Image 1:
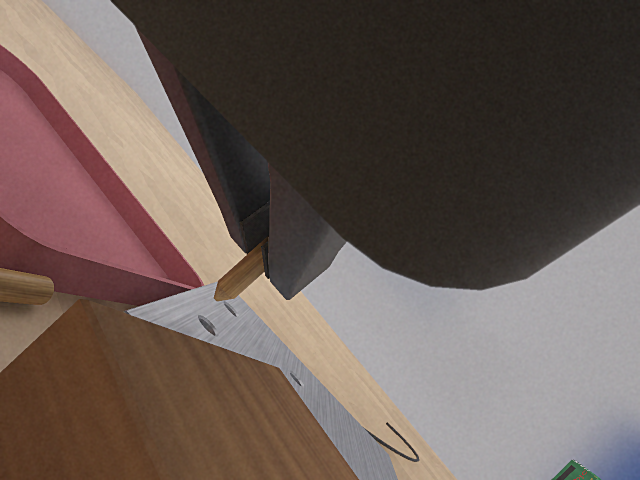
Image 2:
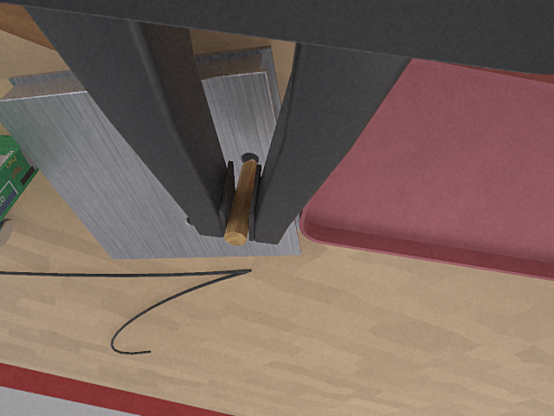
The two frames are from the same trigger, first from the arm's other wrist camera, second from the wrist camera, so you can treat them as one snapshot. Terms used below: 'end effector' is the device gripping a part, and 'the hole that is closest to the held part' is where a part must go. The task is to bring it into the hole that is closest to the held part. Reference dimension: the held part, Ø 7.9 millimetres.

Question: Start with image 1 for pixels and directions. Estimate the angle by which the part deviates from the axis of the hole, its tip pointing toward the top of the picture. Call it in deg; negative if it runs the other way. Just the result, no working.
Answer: 1
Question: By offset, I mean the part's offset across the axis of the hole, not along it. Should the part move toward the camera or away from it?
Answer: away
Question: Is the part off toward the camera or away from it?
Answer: toward
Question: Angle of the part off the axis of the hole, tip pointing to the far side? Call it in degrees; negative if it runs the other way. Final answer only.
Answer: 0
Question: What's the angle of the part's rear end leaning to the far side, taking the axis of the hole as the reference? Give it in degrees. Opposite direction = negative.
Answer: 0
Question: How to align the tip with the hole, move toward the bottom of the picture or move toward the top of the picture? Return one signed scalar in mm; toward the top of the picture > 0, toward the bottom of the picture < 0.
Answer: -4.7
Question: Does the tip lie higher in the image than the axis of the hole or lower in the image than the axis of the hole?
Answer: higher
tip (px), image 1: (215, 299)
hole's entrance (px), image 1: (208, 325)
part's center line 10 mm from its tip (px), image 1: (238, 278)
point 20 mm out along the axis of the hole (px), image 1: (251, 285)
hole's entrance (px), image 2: (249, 160)
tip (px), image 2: (252, 160)
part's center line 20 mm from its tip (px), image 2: (245, 194)
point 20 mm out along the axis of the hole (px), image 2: (243, 192)
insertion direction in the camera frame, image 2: [0.08, -0.74, 0.67]
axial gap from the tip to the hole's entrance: 9.6 mm
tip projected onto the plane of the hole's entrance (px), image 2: (255, 146)
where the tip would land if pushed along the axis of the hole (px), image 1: (193, 320)
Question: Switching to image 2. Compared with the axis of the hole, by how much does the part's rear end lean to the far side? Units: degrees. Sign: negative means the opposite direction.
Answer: 1
